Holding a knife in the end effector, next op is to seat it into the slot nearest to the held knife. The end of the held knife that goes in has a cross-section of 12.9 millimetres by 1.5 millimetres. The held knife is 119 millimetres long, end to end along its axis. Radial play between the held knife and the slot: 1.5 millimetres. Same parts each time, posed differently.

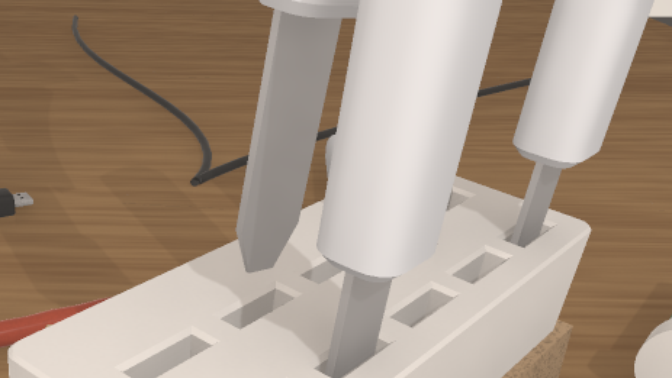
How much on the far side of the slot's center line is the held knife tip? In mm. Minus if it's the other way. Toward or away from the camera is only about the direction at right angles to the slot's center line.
1.9

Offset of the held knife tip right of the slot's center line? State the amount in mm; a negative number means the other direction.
-0.7

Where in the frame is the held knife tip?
[259, 269]

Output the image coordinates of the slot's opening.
[258, 304]

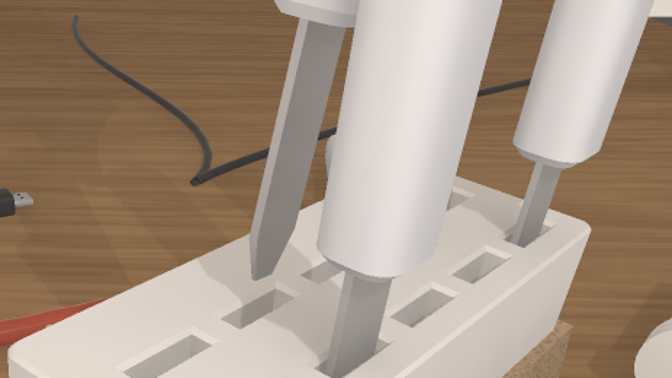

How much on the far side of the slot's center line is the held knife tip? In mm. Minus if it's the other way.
2.0

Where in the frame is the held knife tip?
[262, 276]

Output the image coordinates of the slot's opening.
[258, 304]
